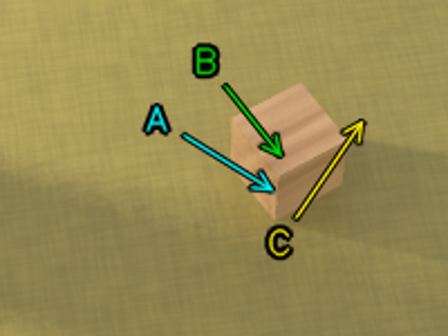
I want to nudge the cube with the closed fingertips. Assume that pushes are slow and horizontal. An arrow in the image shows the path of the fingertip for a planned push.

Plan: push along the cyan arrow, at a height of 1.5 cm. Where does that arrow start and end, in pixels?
From (184, 135) to (271, 189)

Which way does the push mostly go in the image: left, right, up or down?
right

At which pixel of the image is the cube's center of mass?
(287, 151)

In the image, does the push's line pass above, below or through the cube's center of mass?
Below it

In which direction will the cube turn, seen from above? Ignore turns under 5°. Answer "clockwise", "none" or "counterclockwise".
counterclockwise
